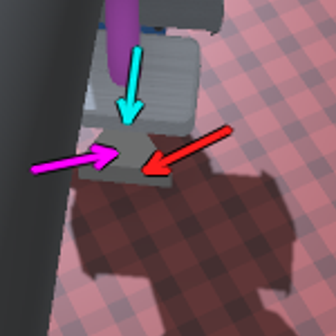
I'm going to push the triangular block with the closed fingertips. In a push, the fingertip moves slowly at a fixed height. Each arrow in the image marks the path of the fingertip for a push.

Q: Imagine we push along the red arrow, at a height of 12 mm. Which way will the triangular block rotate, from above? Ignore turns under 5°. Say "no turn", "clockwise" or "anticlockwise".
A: clockwise

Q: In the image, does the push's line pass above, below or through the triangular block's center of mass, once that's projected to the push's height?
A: Below it

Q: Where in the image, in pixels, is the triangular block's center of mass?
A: (125, 153)

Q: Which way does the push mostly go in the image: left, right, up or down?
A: left
